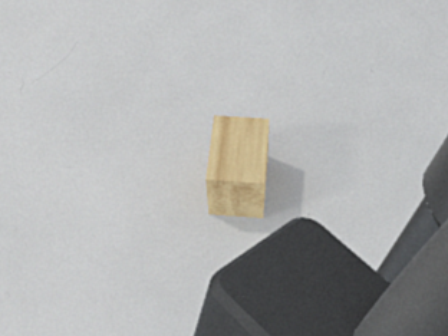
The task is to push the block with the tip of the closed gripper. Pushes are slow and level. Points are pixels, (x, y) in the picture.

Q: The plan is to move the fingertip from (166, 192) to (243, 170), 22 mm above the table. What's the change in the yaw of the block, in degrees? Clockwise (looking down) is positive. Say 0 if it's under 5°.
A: -49
